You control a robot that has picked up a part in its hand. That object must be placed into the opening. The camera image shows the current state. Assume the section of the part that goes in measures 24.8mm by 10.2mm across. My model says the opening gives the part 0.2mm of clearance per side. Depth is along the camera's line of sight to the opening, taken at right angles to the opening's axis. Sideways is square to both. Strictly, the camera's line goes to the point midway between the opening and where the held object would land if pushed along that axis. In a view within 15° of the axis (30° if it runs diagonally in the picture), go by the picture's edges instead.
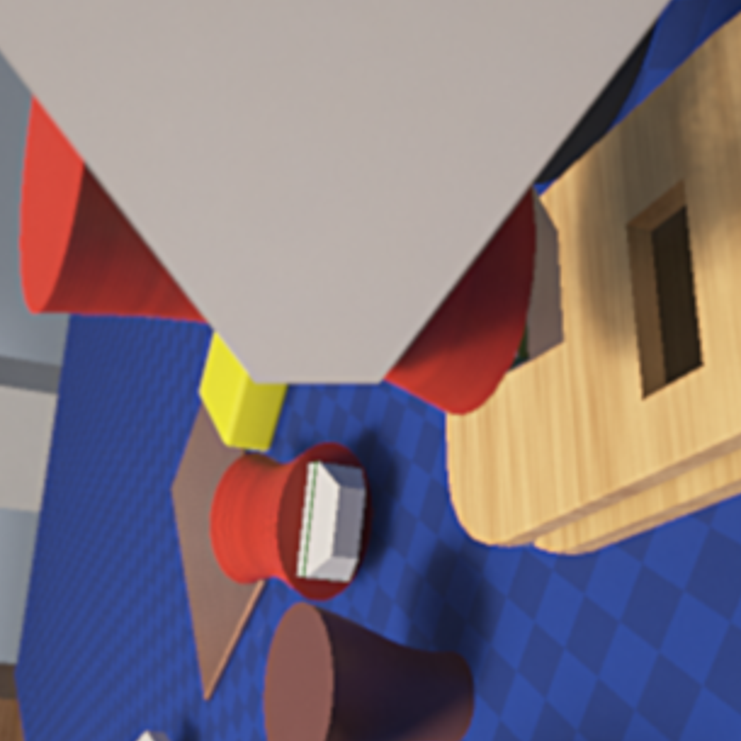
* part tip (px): [544, 296]
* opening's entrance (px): [662, 290]
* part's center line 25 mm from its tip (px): [379, 240]
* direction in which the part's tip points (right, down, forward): [0.86, 0.11, 0.50]
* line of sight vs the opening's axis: 52 deg
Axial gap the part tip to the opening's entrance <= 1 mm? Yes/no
no
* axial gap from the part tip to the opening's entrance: 12.5 mm
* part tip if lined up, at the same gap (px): [580, 269]
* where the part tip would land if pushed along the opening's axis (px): [623, 315]
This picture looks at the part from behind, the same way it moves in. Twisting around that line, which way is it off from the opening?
Clockwise.
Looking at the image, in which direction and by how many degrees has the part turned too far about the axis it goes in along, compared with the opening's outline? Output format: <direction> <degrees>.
clockwise 2
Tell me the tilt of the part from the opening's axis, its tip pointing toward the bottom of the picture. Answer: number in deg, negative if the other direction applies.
4
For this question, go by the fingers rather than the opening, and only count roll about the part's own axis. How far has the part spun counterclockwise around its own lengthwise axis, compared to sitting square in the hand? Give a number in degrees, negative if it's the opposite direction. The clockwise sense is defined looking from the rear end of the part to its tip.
0
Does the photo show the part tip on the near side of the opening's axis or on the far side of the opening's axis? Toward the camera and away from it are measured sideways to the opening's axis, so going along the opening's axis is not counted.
far side
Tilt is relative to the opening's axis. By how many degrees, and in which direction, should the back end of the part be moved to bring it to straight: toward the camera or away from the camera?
6°, away from the camera
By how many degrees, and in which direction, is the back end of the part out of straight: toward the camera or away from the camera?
6°, toward the camera
